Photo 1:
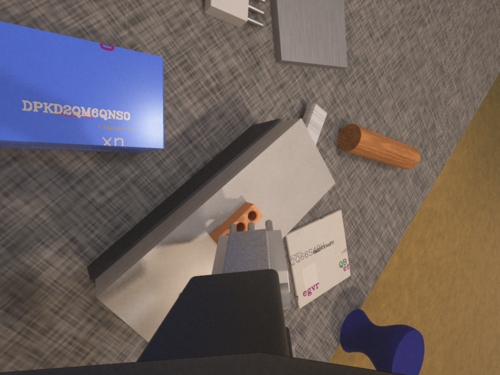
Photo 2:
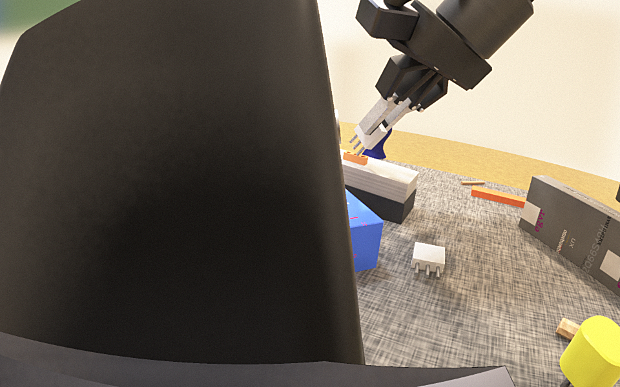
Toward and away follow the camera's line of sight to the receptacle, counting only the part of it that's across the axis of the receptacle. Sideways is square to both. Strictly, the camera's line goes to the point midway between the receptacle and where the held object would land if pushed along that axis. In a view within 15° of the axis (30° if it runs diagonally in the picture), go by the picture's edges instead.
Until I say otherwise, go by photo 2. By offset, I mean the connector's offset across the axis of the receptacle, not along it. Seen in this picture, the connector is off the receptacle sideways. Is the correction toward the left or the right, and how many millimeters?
Toward the right, 3 mm
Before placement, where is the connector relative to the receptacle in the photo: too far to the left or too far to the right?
It's too far to the left.
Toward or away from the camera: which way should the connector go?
Toward the camera
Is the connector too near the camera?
No
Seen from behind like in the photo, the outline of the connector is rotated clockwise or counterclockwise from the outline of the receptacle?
clockwise
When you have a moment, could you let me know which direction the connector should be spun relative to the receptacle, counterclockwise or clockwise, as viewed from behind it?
Counterclockwise
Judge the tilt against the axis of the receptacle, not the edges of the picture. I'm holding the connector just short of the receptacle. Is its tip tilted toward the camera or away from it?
Away from the camera.
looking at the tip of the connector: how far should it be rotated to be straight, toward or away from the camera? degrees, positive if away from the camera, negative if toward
-17°
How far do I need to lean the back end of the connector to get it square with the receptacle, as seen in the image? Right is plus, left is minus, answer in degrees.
-30°
